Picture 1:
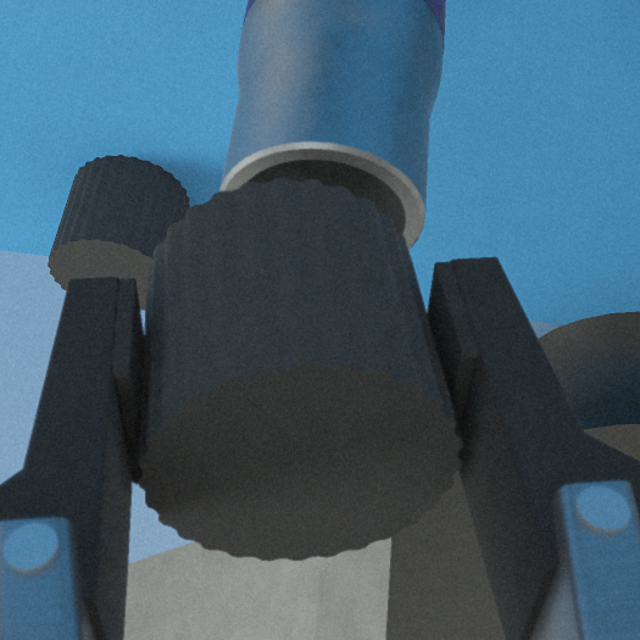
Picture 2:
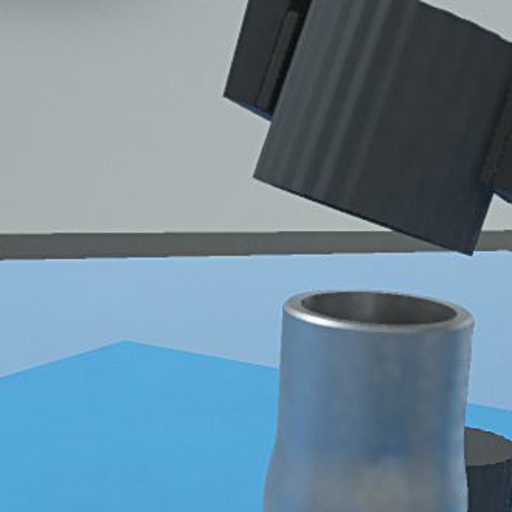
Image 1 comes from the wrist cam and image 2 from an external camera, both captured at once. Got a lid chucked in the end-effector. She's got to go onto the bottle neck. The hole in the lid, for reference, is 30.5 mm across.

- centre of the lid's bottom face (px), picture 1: (280, 287)
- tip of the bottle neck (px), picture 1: (320, 217)
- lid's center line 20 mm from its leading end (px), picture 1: (293, 399)
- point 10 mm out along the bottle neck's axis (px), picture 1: (313, 274)
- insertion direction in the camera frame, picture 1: [0.12, -0.83, 0.54]
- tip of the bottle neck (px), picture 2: (379, 307)
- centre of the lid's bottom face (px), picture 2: (363, 217)
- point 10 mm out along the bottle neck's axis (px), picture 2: (383, 244)
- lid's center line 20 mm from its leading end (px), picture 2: (405, 95)
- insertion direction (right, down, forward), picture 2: [-0.09, 0.97, 0.24]
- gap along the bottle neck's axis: 13.5 mm
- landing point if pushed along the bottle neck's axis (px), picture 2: (357, 302)
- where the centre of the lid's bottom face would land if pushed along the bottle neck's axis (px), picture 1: (291, 209)
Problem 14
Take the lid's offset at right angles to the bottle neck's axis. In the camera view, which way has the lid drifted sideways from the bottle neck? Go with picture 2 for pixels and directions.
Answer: To the left
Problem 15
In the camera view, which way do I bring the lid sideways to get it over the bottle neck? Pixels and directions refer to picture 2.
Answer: To the right
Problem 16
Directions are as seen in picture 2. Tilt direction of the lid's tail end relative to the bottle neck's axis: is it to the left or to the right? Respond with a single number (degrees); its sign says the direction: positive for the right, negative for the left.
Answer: 15.2
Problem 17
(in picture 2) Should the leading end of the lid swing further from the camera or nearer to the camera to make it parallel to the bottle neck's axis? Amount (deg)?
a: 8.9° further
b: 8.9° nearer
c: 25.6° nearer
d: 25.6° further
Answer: a
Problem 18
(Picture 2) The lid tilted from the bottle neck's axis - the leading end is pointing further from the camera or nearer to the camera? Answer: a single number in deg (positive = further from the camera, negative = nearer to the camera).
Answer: -8.9
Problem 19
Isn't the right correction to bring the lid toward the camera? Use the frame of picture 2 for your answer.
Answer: Yes
